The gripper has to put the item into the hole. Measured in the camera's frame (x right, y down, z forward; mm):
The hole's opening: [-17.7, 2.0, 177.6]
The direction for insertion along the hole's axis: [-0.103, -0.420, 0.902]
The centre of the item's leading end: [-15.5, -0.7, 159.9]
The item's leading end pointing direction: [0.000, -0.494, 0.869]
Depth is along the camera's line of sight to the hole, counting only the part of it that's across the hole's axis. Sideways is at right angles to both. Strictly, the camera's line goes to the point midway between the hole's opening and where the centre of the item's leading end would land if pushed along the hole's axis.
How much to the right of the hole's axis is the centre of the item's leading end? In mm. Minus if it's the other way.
0.6

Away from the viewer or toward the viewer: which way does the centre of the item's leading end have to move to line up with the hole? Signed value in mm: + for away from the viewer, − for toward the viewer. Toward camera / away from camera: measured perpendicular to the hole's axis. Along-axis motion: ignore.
9.9

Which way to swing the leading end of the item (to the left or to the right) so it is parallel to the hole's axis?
Left

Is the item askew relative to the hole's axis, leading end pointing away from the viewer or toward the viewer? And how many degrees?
Toward, 5°
